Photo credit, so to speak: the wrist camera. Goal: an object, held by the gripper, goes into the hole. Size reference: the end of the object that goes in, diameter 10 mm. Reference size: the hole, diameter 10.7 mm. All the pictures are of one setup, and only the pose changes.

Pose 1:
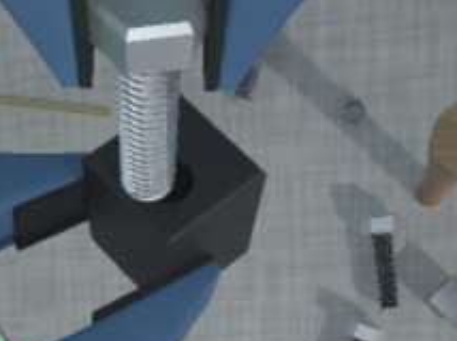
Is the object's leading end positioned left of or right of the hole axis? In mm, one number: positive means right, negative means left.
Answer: -3.5
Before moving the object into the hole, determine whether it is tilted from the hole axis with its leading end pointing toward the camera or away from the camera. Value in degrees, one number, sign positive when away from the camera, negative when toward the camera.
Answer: 0
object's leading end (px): [147, 180]
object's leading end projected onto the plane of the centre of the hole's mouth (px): [147, 185]

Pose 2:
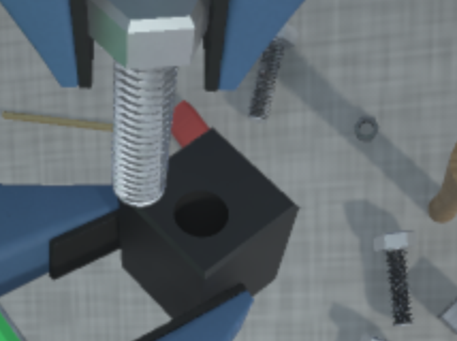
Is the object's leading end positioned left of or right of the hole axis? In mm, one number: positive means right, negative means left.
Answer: -12.1
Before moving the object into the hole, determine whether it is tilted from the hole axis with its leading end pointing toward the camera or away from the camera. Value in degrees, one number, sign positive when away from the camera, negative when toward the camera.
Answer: -3
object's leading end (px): [138, 186]
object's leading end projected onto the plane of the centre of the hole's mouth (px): [138, 205]
